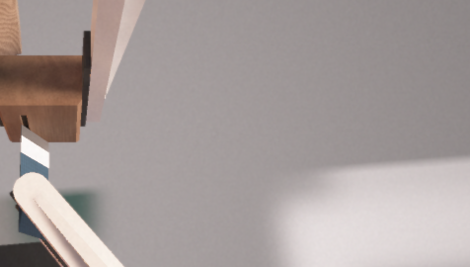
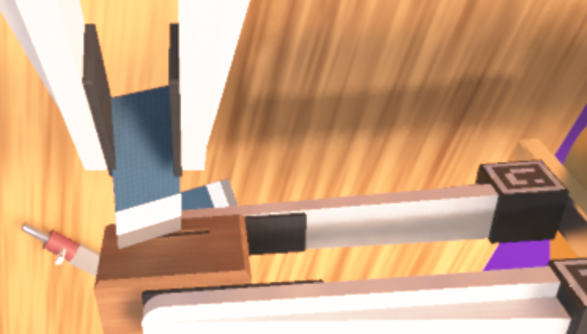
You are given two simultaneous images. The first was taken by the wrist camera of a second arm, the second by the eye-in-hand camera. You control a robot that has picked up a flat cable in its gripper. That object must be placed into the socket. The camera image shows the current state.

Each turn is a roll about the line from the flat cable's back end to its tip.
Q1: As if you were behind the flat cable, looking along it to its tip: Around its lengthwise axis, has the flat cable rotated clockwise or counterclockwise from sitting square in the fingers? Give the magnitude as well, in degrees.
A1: counterclockwise, 30°
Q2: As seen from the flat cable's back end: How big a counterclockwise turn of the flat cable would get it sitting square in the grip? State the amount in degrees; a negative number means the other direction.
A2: -30
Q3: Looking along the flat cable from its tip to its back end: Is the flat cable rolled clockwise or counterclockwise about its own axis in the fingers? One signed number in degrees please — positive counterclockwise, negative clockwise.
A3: -30
